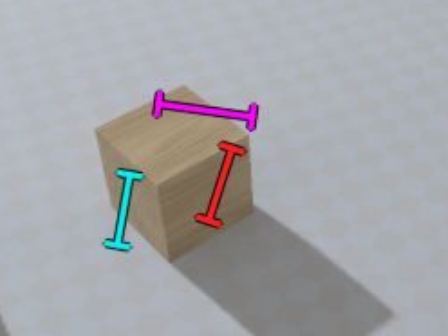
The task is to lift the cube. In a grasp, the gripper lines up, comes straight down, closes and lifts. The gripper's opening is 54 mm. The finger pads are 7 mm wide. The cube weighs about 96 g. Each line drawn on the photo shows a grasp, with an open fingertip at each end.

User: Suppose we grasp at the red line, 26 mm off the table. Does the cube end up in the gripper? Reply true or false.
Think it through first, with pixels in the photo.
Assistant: Open fingertips: (208, 220) and (232, 148)
Way in: clear.
The fingers overlap it by 28 mm from their tips.
They meet a corner or a slope.
That's too steep for friction to hold.
Answer: false
